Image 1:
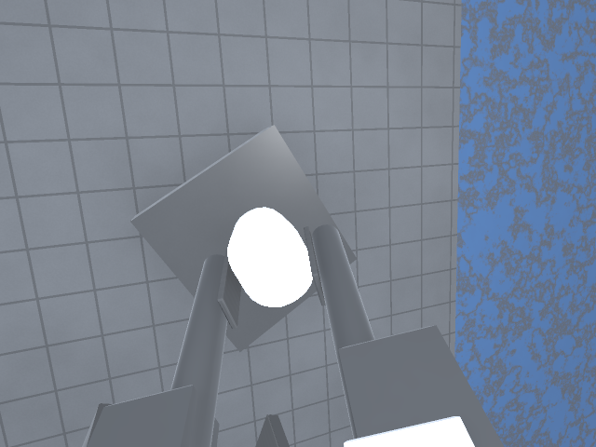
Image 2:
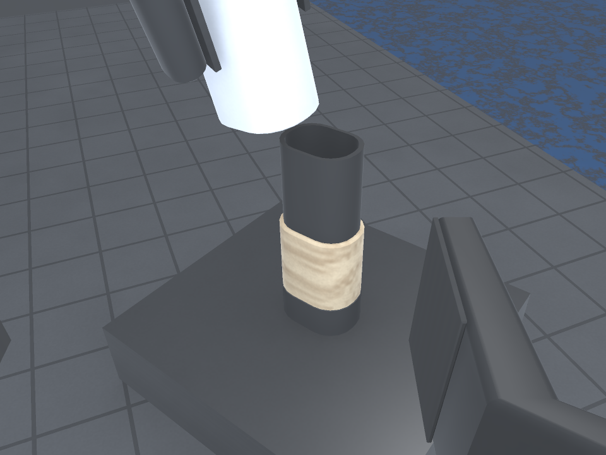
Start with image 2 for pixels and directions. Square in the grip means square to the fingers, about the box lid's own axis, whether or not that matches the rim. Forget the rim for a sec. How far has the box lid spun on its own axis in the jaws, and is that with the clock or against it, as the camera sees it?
13 degrees against the clock
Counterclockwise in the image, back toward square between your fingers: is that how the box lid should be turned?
No
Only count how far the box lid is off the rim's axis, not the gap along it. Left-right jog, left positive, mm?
-12.5 mm
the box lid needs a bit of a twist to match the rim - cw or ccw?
ccw
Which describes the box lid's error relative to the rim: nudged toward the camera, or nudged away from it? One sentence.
It's nudged away from the camera.
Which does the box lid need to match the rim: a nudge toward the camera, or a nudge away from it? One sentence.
It needs a nudge toward the camera.
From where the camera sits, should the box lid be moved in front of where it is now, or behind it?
in front
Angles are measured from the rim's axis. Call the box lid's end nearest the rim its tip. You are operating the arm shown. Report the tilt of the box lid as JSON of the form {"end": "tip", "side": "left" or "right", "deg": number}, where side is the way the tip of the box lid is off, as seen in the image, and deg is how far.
{"end": "tip", "side": "right", "deg": 11}
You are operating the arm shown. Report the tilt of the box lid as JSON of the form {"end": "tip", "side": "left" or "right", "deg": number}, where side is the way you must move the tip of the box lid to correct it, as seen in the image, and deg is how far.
{"end": "tip", "side": "left", "deg": 11}
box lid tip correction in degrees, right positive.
-11
